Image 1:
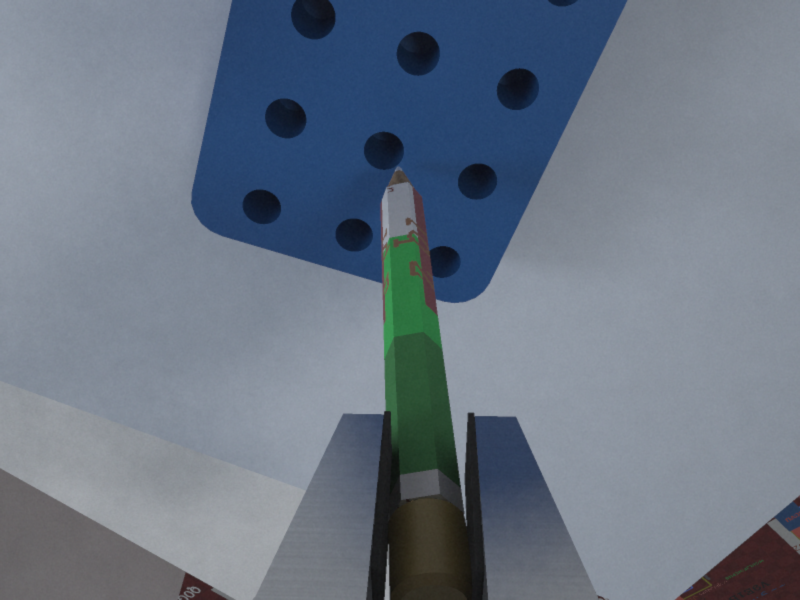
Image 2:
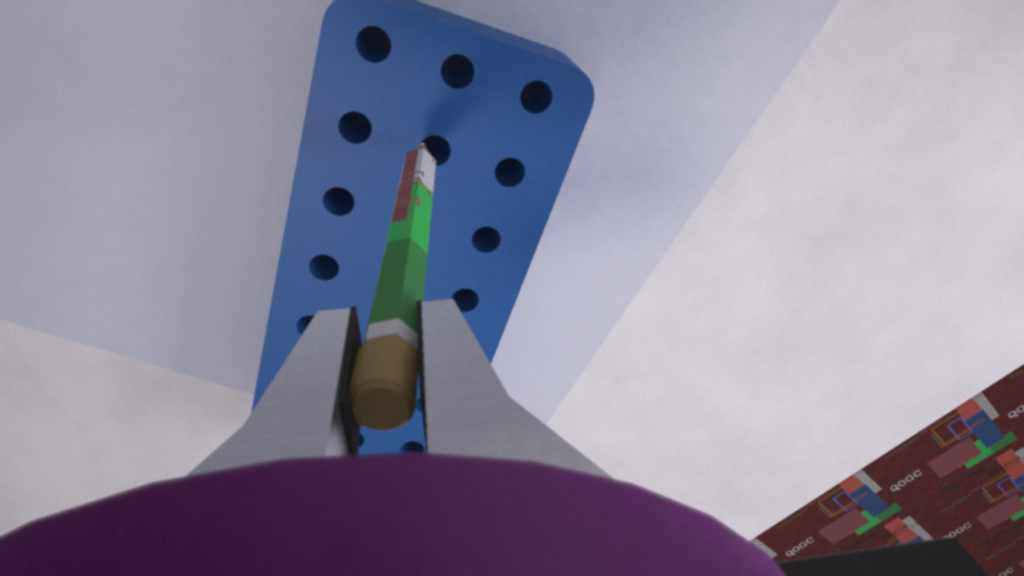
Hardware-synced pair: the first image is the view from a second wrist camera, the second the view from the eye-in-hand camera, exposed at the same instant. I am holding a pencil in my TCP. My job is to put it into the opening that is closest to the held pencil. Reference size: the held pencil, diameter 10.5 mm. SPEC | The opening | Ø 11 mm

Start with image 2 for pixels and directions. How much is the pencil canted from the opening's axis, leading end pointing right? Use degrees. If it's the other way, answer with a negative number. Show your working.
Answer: Leading end at (422, 144)
50 mm back along its center line: (413, 201)
If it were straight, that would be at (420, 201)
The difference has a component of 7.3 px left
At about 3.78 px/mm, that's 7.3 / 3.78 = 1.9 mm
Its back end leans asin(1.9 / 50) = 2° that way, so its leading end points right
Final answer: 2
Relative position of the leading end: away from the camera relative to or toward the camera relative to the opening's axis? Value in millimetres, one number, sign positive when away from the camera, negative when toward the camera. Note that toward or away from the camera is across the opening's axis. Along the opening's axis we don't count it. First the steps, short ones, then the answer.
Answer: Image 2: leading end at (422, 144), opening at (434, 150)
Image 1: leading end at (398, 168), opening at (383, 151)
Let g be the gap along the axis, d the offset away from image 2's camera, and s the offset to the right in image 2
s ≈ -4.2 mm
In image 2 it looks -2.1 mm out along the axis: 0.31 g + 0.95 d + 0.03 s = -2.1
In image 1 it looks 4.3 mm out along the axis: 0.37 g - 0.93 d = 4.3
Solving: g = 3.5 mm, d = -3.2 mm
Final answer: -3.2
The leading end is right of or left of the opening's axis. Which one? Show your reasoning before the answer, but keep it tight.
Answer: Leading end at (422, 144), opening at (434, 150)
Gap along the axis ≈ 3.4 mm
Pushed straight in, it lands at (422, 141)
Its miss has a component of 12.4 px left
Scale that way ≈ 2.94 px/mm
Offset = 12.4 / 2.94 = 4.2 mm
Final answer: Left
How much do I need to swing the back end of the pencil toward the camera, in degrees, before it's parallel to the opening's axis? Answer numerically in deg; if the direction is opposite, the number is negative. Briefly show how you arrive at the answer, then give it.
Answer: Leading end at (422, 144)
50 mm back along its center line: (413, 201)
If it were straight, that would be at (420, 201)
The difference has a component of 0.4 px away from the camera
At about 3.49 px/mm, that's 0.4 / 3.49 = 0.1 mm
Its back end leans asin(0.1 / 50) = 0° that way
Final answer: 0
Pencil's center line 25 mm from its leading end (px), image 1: (401, 209)
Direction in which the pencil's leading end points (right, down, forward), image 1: [-0.04, -0.55, 0.84]
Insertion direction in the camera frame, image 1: [0.00, -0.55, 0.84]
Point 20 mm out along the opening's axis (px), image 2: (435, 170)
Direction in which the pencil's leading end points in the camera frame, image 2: [-0.06, -0.50, 0.86]
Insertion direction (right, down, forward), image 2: [-0.10, -0.50, 0.86]
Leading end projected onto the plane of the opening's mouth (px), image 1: (398, 163)
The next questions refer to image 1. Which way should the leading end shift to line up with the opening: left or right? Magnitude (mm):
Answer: Left, 4.1 mm
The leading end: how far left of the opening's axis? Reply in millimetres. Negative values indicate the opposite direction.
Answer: -4.1
